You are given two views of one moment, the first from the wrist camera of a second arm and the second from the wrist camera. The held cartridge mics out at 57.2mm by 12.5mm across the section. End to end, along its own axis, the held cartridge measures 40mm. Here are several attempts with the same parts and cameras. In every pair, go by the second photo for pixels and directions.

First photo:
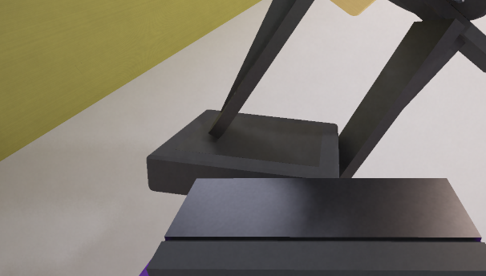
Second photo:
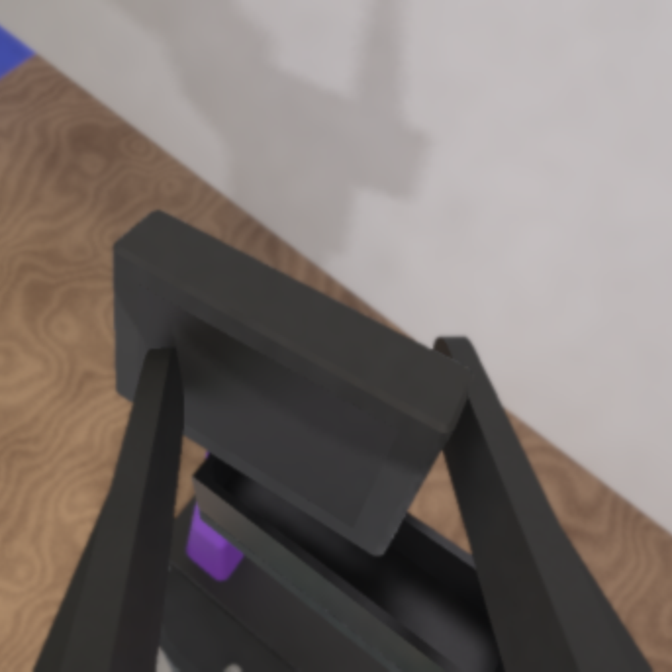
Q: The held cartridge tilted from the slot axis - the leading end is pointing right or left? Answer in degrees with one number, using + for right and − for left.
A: -7
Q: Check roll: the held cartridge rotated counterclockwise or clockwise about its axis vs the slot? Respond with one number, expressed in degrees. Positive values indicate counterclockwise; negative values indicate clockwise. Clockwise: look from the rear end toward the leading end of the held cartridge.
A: 6
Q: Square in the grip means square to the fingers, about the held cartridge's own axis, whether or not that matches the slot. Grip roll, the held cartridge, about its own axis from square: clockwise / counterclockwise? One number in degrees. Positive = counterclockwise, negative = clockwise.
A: -31
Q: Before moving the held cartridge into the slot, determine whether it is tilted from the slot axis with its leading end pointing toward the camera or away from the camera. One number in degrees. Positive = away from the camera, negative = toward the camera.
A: -6

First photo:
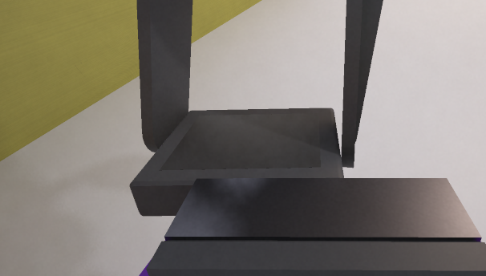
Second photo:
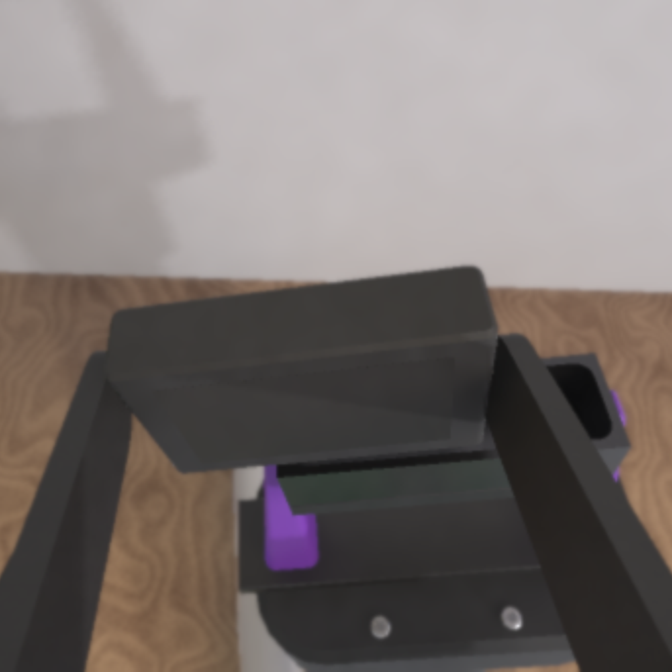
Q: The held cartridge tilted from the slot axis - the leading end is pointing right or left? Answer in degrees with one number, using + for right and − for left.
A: 1
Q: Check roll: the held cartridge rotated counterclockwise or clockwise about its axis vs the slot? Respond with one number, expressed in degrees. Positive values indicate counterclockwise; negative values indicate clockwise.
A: 0
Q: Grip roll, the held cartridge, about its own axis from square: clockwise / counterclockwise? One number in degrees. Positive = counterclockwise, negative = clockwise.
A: 0
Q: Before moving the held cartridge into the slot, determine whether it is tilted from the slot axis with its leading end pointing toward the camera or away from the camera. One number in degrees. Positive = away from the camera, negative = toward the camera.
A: 0

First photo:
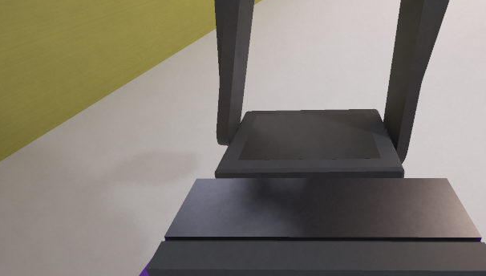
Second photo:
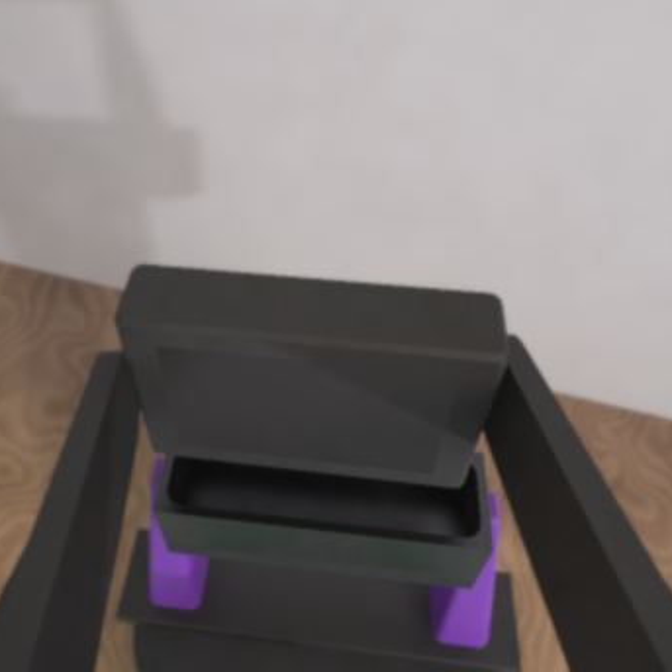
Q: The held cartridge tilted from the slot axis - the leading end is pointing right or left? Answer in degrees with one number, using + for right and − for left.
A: 0
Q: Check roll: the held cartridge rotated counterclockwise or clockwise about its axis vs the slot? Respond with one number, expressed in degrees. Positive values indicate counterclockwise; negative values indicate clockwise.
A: -1
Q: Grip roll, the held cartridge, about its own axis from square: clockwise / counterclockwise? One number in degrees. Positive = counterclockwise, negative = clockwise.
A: -9
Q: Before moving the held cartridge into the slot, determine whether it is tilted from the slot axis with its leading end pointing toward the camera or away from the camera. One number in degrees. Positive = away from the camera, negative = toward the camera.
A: -2

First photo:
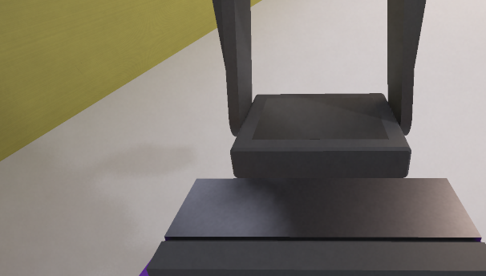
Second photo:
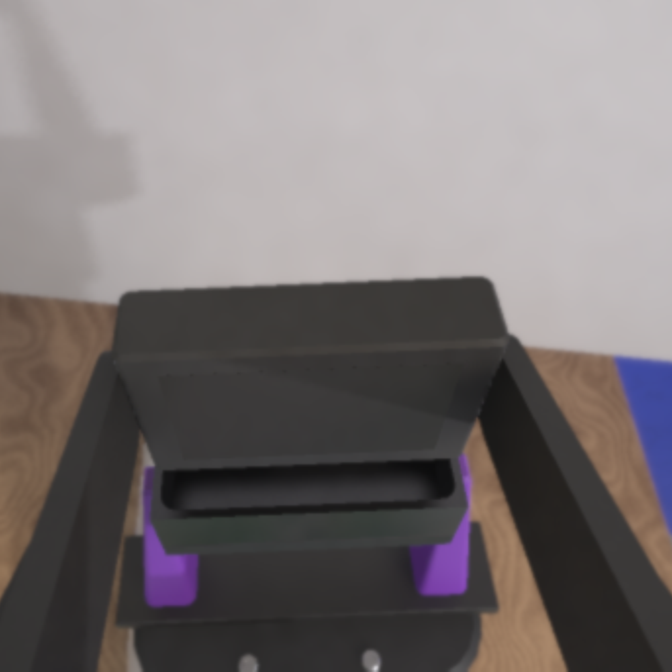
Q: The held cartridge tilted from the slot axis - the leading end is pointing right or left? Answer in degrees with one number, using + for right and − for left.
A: 0
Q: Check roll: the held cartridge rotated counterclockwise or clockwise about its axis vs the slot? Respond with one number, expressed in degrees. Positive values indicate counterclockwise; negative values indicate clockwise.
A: 0
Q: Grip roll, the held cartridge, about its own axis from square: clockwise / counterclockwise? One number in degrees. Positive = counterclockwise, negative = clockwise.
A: 0
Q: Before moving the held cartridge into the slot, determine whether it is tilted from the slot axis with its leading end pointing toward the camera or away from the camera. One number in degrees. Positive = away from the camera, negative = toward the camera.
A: 0
